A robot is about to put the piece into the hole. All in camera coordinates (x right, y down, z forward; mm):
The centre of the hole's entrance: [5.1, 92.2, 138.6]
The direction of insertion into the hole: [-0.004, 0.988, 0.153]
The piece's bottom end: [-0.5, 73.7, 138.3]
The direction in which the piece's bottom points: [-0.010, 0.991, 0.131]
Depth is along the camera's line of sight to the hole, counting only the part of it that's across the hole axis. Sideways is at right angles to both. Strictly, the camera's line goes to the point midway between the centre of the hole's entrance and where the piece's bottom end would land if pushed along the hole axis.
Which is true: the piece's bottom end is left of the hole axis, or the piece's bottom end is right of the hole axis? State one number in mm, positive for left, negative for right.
+5.7
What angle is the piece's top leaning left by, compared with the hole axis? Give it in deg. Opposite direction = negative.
0
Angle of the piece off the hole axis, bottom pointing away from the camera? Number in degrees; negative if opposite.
-1
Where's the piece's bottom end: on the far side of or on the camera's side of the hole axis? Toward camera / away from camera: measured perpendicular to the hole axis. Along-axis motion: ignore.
Far side
